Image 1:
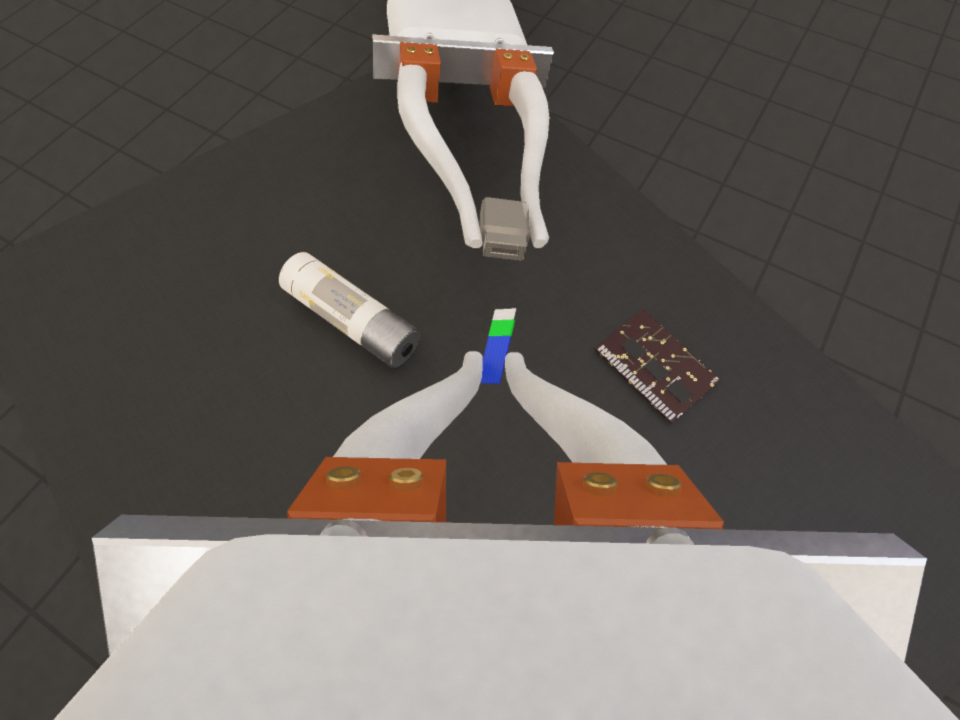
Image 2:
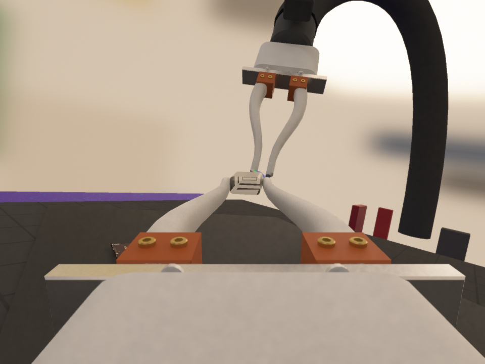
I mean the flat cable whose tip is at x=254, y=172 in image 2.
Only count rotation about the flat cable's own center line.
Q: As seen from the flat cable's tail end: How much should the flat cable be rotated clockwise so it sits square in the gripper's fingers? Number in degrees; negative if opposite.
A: 30
